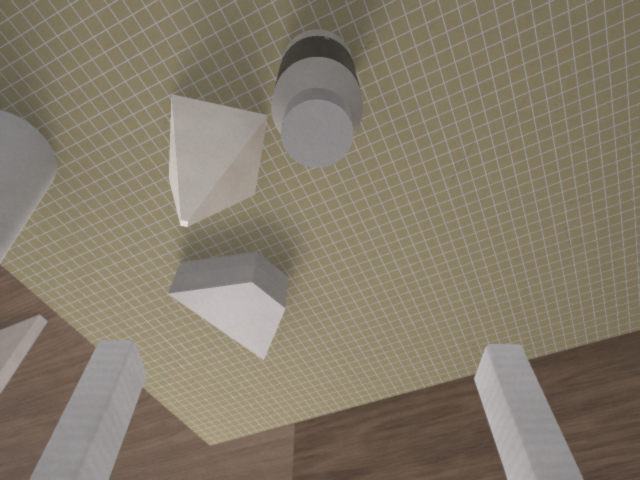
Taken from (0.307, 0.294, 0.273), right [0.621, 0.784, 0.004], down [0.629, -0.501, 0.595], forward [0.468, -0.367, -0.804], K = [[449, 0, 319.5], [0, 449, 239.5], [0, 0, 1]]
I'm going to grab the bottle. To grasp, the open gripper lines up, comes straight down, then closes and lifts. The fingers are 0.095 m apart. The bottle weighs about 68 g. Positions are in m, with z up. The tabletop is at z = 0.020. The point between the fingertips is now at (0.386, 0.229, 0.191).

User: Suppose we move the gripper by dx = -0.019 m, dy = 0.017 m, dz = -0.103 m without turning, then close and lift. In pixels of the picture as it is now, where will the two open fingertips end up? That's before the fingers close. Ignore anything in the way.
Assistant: (207, 127) and (427, 131)

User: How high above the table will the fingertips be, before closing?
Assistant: 0.069 m

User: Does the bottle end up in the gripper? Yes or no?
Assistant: Yes
